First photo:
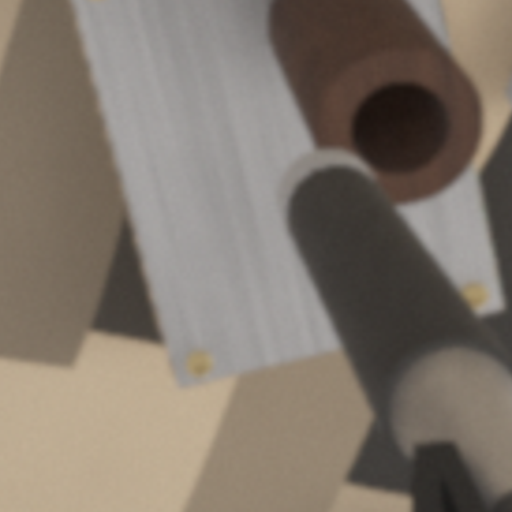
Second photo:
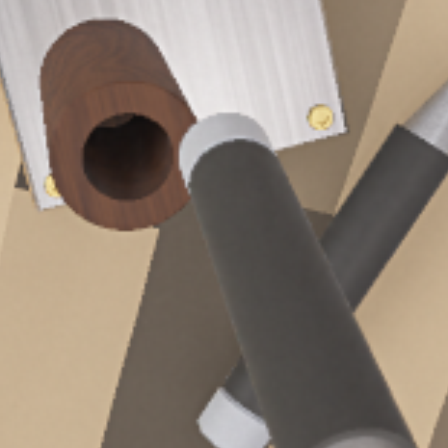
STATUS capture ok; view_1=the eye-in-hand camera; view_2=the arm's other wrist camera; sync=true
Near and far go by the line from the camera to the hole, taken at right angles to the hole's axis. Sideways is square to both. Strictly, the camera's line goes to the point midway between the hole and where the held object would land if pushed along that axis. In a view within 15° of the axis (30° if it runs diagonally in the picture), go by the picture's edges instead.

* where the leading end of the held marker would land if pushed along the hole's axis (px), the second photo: [210, 127]
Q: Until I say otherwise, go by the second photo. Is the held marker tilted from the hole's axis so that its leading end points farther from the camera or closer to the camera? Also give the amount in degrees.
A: closer, 9°
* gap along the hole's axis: 12.9 mm
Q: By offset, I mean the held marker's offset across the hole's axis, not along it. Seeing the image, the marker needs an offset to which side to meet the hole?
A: The left
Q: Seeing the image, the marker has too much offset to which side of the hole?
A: The right
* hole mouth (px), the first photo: [400, 128]
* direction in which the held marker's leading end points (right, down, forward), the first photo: [-0.01, -0.09, 1.00]
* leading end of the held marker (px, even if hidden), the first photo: [325, 195]
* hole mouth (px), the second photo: [127, 157]
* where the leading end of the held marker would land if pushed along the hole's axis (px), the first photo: [310, 159]
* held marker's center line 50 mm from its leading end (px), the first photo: [397, 314]
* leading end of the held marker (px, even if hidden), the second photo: [223, 151]
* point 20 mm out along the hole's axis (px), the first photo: [432, 182]
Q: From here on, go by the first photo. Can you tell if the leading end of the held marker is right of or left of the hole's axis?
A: left
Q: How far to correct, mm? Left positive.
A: -14.4 mm
